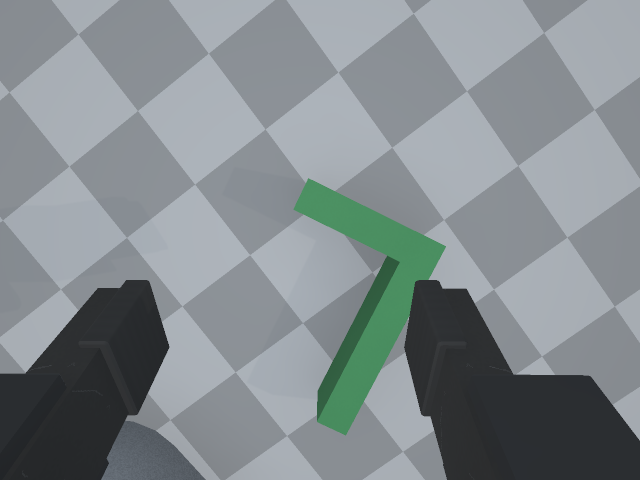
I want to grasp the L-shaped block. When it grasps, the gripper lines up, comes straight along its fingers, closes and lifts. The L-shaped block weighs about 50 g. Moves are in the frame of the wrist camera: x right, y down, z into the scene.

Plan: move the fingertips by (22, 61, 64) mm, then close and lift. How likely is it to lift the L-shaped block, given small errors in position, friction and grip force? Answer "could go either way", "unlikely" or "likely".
unlikely
